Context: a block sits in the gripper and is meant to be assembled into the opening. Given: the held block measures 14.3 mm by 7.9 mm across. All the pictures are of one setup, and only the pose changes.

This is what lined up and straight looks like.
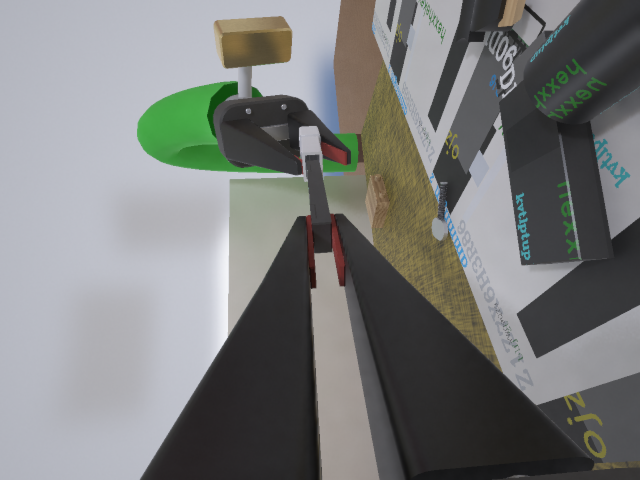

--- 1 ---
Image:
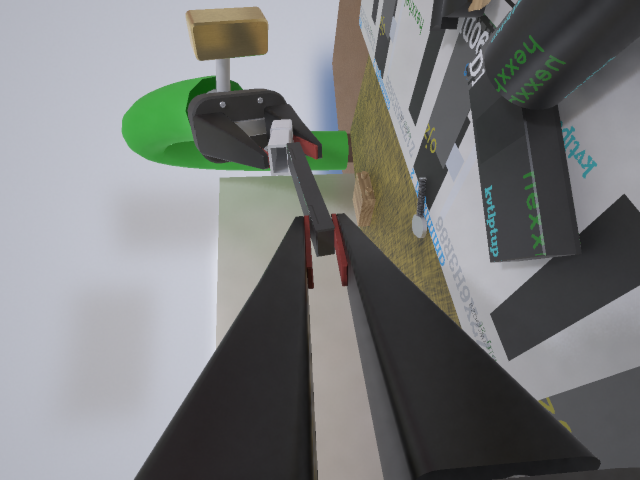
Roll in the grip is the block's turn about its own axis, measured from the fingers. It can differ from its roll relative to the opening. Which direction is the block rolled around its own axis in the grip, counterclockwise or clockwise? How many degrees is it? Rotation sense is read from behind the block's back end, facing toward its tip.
1 degree clockwise
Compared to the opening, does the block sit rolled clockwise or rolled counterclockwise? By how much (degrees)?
0 degrees
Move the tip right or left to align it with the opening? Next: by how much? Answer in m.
0.008 m left
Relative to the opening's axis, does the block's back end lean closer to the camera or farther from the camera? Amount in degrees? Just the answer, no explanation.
8 degrees farther
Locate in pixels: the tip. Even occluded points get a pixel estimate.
(293, 153)
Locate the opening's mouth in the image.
(279, 160)
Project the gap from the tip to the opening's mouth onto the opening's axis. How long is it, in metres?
0.005 m

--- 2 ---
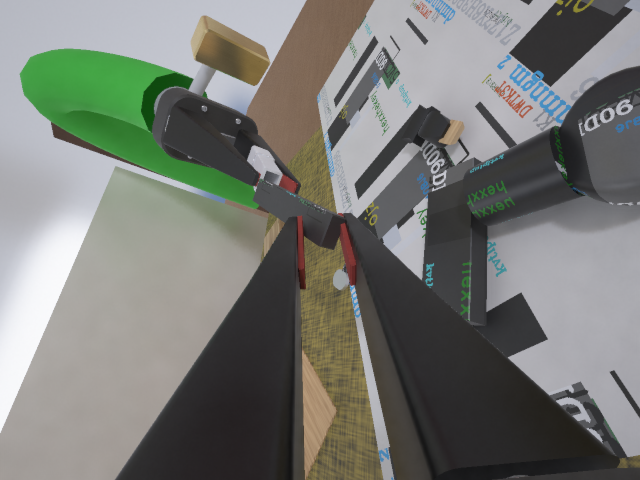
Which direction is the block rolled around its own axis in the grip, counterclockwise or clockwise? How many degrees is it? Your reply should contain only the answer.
27 degrees clockwise
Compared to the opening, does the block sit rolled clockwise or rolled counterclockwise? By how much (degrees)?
1 degree clockwise
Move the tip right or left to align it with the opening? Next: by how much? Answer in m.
0.006 m right
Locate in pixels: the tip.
(261, 191)
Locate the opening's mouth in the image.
(269, 183)
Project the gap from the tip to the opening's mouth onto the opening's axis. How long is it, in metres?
0.020 m

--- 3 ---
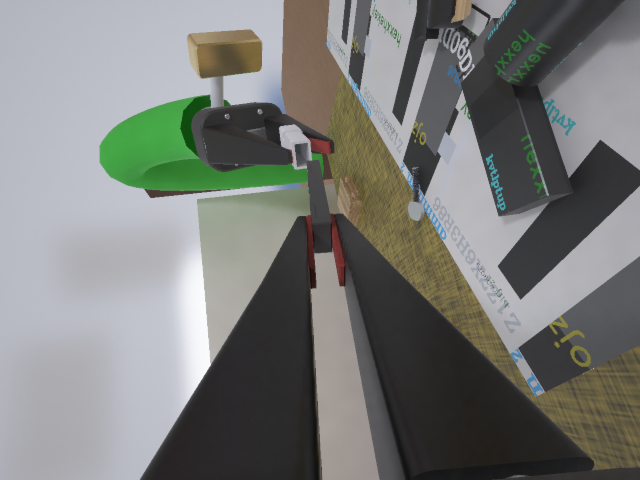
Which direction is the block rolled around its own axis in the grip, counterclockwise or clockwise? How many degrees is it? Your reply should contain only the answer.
0 degrees
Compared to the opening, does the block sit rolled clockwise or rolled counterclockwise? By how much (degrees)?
2 degrees clockwise
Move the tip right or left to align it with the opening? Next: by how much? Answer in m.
0.002 m left
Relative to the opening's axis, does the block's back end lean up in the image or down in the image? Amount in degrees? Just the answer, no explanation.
4 degrees down
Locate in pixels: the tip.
(313, 171)
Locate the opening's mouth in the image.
(302, 155)
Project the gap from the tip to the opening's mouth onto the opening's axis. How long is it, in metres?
Can't tell exactly from nearly end-on: about 0.010 to 0.035 m. A look from the side would settle it.

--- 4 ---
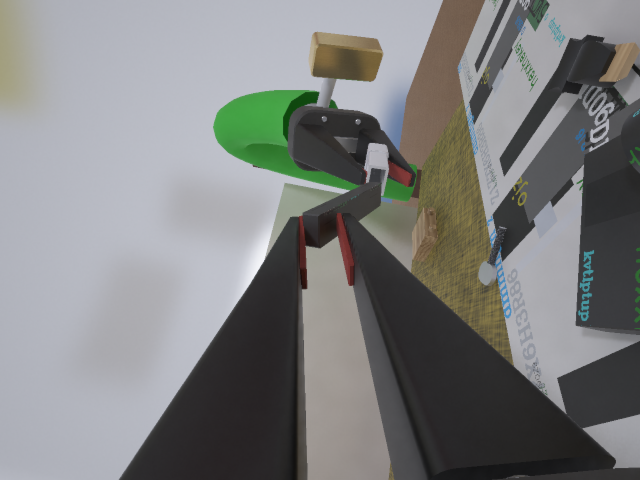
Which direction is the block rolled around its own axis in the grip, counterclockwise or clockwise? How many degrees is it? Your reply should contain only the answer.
3 degrees clockwise
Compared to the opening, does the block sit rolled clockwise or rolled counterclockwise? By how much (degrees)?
9 degrees counterclockwise
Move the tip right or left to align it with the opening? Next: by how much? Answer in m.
0.001 m right
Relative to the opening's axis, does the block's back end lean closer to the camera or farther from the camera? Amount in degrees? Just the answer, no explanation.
8 degrees closer
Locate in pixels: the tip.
(375, 193)
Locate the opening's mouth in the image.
(376, 180)
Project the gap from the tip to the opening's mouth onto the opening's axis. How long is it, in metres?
0.016 m

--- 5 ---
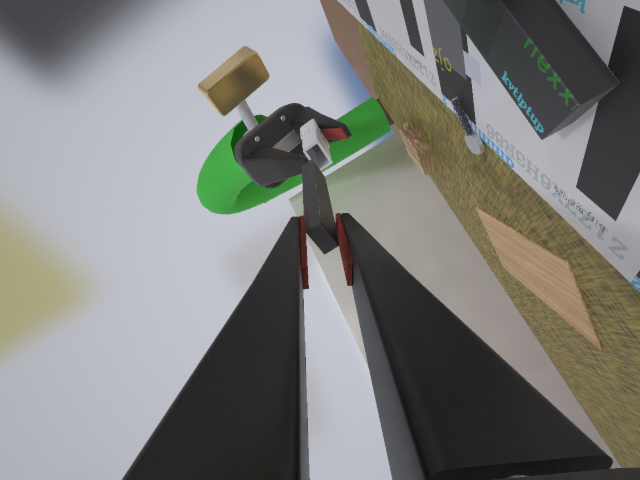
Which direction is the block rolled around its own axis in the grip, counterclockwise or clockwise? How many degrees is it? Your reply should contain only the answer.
32 degrees counterclockwise
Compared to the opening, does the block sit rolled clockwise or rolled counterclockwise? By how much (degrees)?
1 degree counterclockwise
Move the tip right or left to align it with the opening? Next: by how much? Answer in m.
0.004 m right
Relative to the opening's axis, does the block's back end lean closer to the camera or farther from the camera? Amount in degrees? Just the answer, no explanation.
0 degrees
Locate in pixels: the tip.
(313, 171)
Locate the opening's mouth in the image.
(317, 156)
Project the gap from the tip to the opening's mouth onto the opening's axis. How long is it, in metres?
0.029 m

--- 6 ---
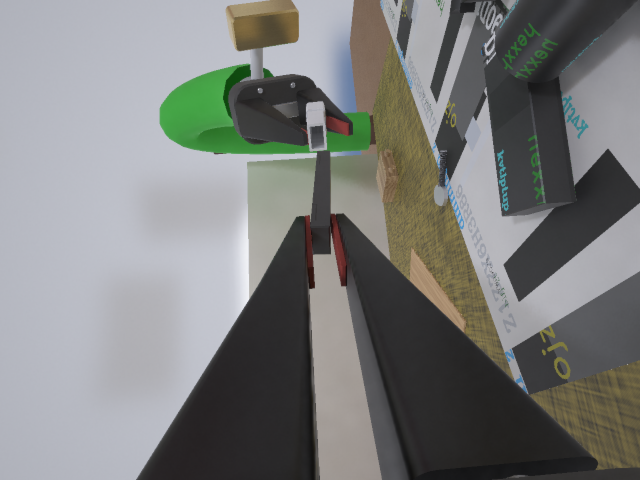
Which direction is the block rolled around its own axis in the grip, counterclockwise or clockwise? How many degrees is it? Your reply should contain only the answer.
0 degrees
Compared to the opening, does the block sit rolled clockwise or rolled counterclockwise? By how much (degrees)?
3 degrees clockwise
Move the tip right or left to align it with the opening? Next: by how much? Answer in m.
0.004 m left
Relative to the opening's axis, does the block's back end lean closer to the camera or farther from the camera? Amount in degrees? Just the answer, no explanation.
2 degrees farther
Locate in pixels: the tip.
(324, 161)
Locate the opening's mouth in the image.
(317, 137)
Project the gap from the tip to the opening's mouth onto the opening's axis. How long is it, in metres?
Can't tell exactly at this size: about 0.020 to 0.046 m. A closer look would settle it.

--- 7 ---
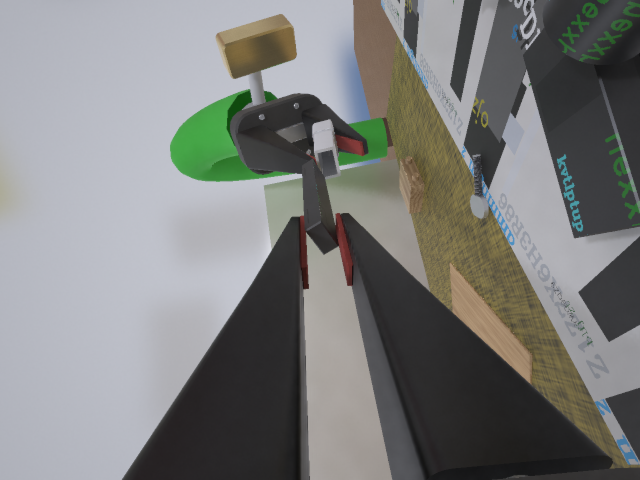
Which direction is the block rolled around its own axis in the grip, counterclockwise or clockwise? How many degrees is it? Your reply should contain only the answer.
30 degrees counterclockwise
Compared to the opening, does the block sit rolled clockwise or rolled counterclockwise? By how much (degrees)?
19 degrees counterclockwise
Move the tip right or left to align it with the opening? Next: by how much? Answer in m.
0.009 m right
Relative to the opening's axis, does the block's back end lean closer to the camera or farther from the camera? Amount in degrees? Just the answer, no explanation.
1 degree closer
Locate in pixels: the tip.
(313, 171)
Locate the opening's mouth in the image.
(327, 163)
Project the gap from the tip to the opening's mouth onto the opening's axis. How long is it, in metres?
0.000 m
